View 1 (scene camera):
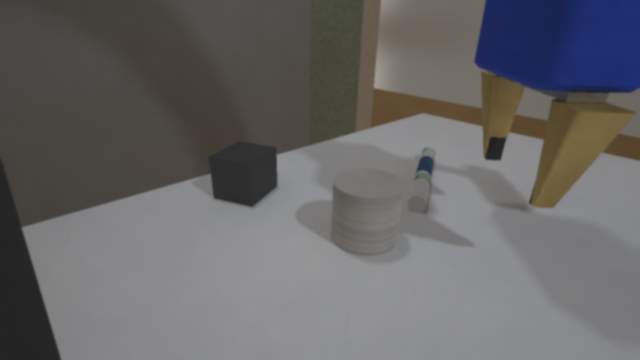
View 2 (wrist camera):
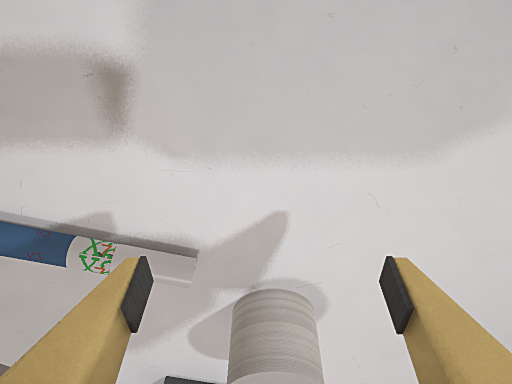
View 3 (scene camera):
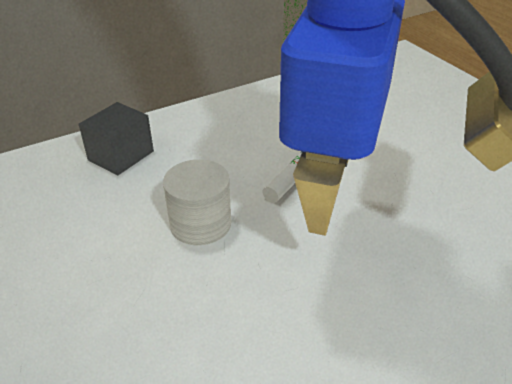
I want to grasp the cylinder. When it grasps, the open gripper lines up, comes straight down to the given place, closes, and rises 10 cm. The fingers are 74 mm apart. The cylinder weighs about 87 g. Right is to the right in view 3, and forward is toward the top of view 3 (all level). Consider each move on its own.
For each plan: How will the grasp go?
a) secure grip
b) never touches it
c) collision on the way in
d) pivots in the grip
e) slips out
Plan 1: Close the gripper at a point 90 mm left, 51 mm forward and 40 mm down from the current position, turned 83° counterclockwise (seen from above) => e
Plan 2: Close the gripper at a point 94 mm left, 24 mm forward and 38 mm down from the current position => a
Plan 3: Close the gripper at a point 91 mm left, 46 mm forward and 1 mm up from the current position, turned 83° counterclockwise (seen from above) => b
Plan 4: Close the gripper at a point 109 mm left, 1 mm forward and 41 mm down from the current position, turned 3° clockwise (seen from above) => c
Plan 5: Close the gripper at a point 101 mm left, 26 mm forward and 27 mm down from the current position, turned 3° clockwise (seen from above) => a
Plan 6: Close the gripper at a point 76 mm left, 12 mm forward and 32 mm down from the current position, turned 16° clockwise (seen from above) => e
